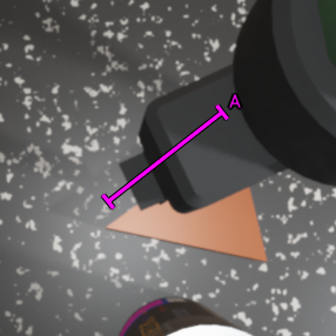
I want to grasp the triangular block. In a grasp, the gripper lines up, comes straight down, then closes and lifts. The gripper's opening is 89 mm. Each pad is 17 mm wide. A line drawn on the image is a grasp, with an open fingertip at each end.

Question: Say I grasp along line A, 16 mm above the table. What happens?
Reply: The fingers miss it, and close on air.
